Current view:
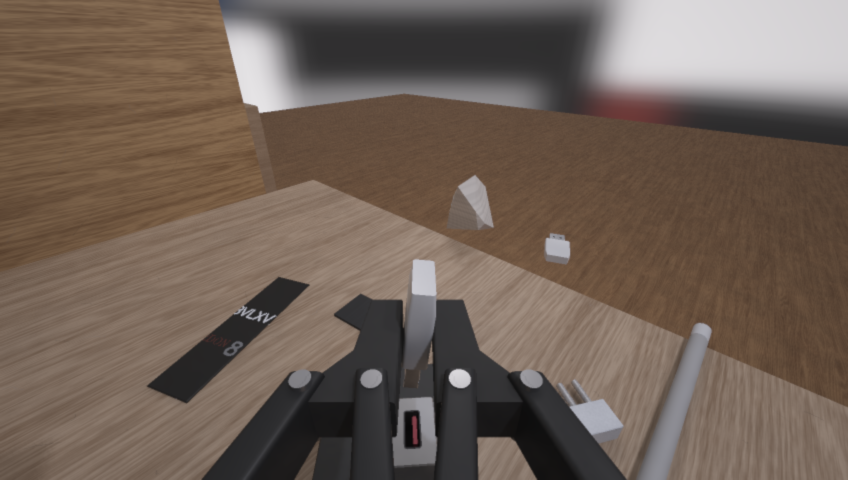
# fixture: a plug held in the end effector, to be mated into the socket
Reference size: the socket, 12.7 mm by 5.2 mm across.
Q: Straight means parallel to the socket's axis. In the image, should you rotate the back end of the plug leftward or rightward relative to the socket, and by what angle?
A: Leftward, 6°

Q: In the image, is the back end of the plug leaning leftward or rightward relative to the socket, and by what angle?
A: Rightward, 6°

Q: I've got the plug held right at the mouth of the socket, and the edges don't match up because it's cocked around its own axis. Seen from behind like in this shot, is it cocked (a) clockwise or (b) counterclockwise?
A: a

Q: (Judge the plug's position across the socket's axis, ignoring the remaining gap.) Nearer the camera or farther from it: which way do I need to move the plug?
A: Nearer the camera.

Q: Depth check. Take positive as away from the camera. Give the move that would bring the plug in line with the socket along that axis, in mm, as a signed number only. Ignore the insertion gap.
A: -2.9

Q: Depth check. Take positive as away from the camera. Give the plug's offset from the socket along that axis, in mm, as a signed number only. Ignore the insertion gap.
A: +2.9
